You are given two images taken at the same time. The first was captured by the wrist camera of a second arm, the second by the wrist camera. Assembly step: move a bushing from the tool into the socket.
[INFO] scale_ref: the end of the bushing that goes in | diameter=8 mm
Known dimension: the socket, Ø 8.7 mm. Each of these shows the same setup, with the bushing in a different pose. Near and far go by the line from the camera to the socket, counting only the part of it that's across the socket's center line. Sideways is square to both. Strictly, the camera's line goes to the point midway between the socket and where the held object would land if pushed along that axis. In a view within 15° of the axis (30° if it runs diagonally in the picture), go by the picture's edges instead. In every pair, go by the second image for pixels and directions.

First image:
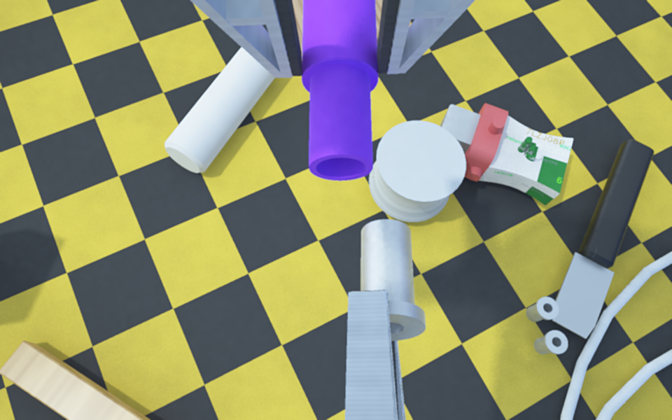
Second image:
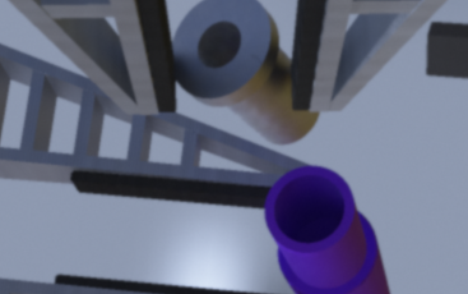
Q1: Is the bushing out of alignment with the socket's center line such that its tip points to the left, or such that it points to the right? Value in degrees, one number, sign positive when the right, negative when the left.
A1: +13
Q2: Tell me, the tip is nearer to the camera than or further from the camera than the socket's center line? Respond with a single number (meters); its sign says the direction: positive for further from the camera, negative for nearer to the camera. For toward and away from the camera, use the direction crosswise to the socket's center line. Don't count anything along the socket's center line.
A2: +0.0071
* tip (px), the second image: (287, 110)
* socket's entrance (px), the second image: (309, 208)
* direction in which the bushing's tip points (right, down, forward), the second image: [0.43, 0.16, 0.89]

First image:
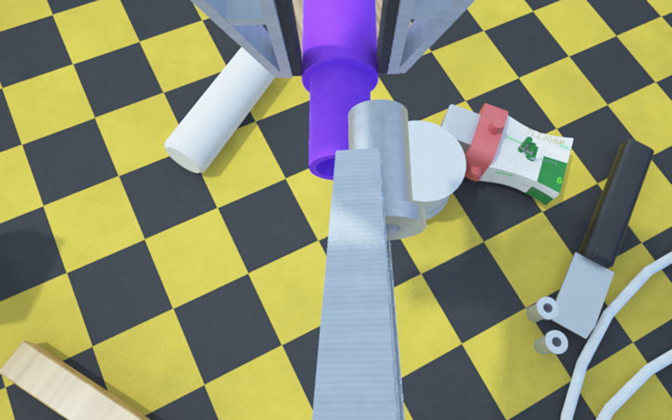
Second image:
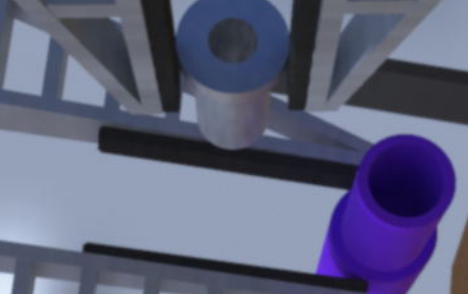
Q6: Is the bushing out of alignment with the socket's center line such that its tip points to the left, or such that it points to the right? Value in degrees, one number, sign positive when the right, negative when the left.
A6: -1
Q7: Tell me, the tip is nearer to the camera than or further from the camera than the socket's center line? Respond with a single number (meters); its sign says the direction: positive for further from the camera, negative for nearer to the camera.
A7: +0.0032
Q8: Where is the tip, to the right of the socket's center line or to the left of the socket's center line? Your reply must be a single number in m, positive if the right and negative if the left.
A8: -0.0204
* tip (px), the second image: (232, 115)
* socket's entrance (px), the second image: (406, 180)
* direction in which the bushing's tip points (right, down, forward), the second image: [-0.03, 0.20, 0.98]
